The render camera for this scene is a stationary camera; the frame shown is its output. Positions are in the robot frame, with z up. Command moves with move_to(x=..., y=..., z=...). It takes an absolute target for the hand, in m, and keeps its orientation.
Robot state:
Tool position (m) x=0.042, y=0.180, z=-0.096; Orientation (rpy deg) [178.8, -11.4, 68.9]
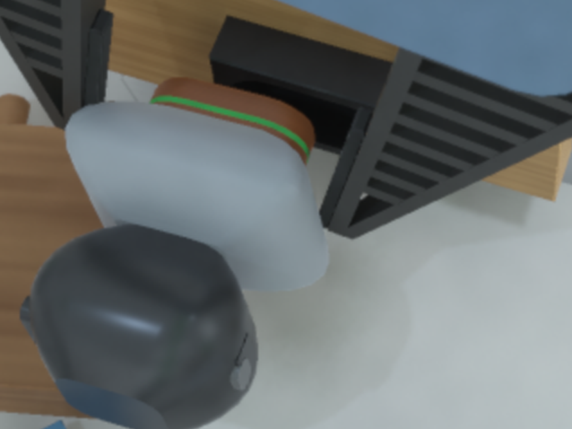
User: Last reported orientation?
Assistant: [178.8, -11.4, 68.9]
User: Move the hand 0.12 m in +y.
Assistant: move_to(x=0.042, y=0.300, z=-0.096)
